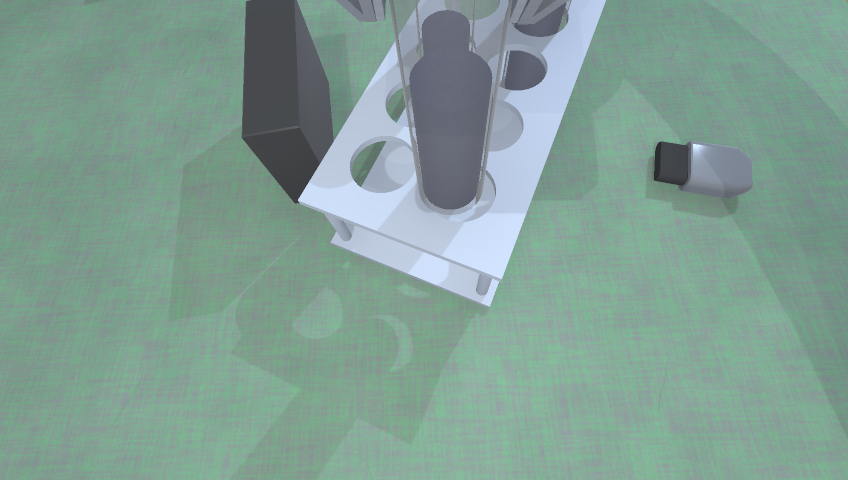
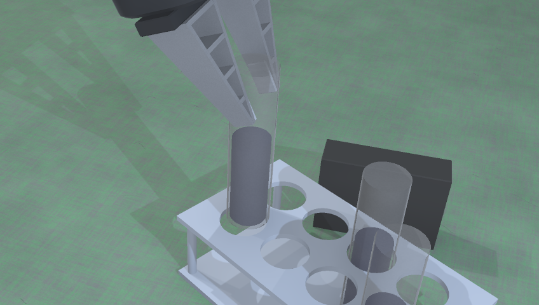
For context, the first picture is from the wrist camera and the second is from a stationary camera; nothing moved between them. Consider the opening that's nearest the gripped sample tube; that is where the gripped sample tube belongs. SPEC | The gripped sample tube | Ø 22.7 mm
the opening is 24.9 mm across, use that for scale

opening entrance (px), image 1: [460, 190]
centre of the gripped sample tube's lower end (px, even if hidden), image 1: [450, 187]
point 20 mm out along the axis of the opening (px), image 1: [461, 157]
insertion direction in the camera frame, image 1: [0.06, 0.38, 0.92]
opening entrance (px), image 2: [243, 219]
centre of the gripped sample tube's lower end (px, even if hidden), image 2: [247, 216]
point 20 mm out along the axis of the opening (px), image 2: [244, 190]
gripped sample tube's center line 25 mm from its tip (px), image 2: [249, 178]
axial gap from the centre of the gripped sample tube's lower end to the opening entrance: 0 mm
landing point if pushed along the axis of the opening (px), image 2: [247, 216]
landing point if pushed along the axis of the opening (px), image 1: [450, 187]
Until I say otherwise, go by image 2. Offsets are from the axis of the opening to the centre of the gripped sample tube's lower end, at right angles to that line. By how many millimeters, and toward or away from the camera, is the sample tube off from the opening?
3 mm away from the camera.
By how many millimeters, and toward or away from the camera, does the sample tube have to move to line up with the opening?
3 mm toward the camera.
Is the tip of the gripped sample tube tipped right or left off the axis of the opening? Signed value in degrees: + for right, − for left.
0
